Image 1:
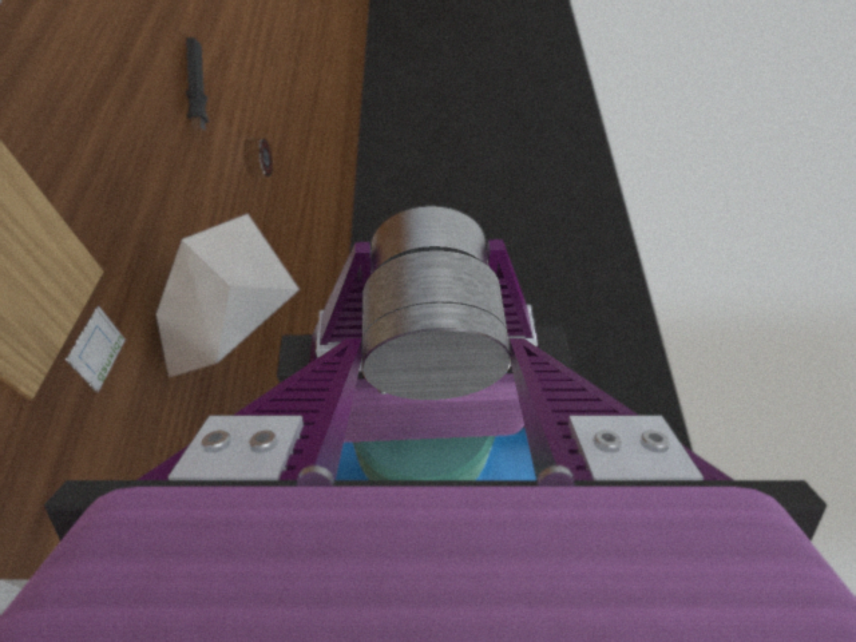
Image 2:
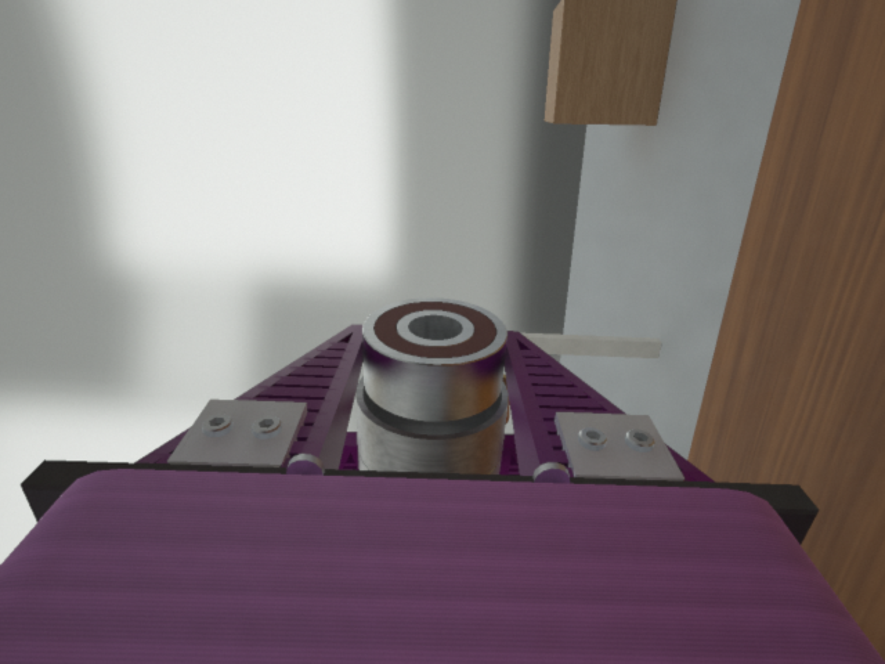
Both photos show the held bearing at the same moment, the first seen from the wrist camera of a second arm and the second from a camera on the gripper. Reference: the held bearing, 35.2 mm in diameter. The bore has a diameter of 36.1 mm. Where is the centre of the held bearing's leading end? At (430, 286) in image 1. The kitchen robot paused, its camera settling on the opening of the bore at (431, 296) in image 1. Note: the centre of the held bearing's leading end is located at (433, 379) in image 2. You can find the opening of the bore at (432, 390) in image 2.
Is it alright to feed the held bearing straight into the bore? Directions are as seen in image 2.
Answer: Yes. It's lined up and straight, so guide it straight in.
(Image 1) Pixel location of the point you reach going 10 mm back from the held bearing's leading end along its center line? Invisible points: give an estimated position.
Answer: (429, 260)
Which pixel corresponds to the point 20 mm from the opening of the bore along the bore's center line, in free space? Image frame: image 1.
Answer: (428, 244)
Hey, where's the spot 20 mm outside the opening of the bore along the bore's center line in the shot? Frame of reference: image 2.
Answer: (435, 322)
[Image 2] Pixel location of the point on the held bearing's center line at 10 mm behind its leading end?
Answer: (434, 345)
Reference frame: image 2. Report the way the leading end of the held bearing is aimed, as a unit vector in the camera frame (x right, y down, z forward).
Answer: [-0.05, 0.88, 0.47]
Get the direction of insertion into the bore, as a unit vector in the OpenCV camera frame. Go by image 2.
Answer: [-0.05, 0.88, 0.47]
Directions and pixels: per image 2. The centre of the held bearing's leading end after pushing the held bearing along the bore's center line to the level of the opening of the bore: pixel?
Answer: (432, 391)
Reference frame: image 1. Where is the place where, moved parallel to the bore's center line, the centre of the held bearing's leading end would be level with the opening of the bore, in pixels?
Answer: (431, 296)
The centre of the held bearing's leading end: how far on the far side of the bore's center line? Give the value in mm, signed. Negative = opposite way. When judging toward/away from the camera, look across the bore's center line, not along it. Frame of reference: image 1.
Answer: 0.2
